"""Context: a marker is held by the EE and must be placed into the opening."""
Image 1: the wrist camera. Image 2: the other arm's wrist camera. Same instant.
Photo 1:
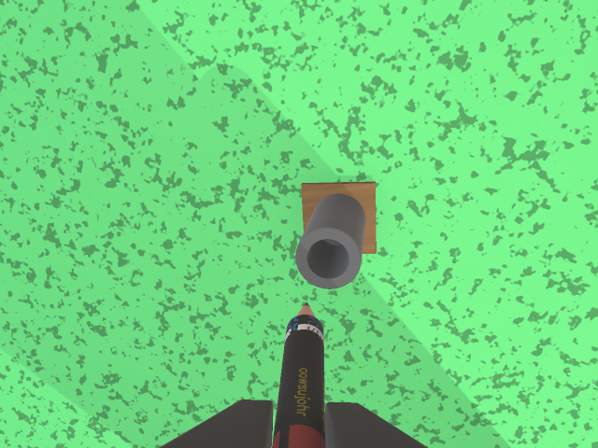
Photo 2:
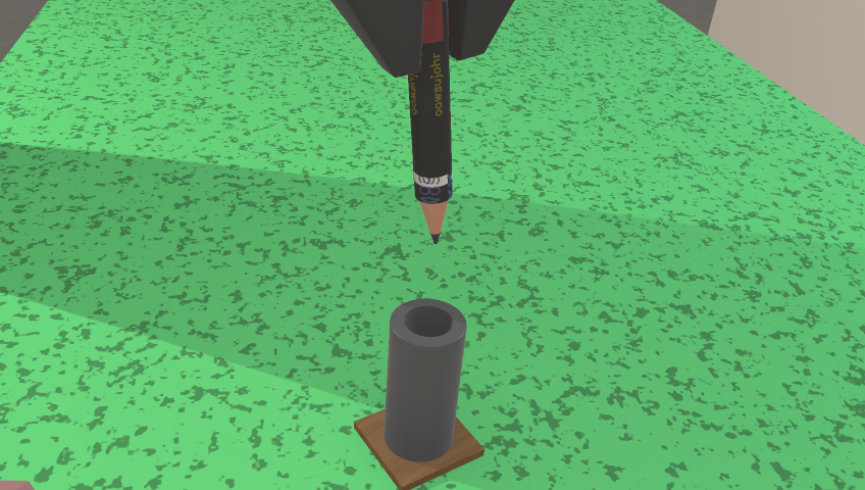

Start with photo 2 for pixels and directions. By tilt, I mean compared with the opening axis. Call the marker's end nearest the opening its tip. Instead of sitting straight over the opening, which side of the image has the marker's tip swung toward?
Right

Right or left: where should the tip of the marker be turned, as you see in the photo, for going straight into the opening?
left

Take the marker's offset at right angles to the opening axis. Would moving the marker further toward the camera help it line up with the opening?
Yes

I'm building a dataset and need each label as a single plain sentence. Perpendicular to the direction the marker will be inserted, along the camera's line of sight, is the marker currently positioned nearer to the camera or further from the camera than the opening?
It is positioned further from the camera.

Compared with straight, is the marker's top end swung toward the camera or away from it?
The top end is swung toward the camera.

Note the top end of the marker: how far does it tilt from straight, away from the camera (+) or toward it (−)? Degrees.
-2°
